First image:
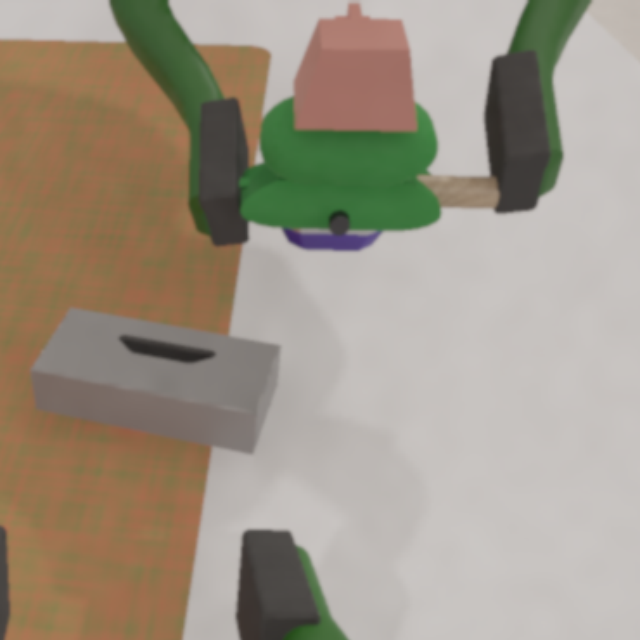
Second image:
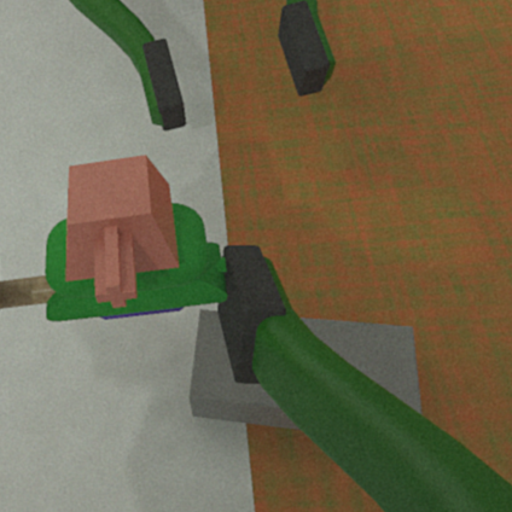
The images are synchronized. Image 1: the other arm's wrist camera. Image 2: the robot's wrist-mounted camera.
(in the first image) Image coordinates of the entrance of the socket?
[164, 350]

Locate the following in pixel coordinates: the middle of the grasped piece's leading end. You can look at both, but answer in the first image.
[330, 247]

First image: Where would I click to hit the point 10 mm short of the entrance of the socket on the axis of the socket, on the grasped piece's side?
[164, 312]

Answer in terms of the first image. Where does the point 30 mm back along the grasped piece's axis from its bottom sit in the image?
[354, 88]

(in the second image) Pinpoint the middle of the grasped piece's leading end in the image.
[142, 309]

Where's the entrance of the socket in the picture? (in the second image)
[296, 369]

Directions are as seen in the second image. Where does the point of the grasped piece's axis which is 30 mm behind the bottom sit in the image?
[117, 221]

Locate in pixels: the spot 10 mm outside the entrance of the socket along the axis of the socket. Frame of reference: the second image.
[298, 349]

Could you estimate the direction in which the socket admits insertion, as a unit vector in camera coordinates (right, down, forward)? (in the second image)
[0.17, 0.64, 0.75]

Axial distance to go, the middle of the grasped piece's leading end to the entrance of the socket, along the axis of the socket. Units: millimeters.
29 mm

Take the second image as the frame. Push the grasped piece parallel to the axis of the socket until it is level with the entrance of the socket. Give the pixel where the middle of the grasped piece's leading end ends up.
[158, 371]

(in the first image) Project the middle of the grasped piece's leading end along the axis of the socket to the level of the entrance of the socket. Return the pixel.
[313, 365]

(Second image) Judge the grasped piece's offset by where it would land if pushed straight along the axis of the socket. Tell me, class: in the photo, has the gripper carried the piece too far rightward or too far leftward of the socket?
It has carried it too far leftward.

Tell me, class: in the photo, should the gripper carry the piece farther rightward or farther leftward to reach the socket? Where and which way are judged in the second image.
It should carry it farther rightward.

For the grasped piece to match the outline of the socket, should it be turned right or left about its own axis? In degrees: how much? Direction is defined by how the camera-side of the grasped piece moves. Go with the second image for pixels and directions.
left, 13°

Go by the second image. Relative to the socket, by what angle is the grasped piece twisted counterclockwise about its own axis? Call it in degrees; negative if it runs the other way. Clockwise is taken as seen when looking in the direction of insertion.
13

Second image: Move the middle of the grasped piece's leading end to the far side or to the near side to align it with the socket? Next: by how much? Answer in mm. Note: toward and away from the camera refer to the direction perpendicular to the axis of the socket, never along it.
near side, 1 mm
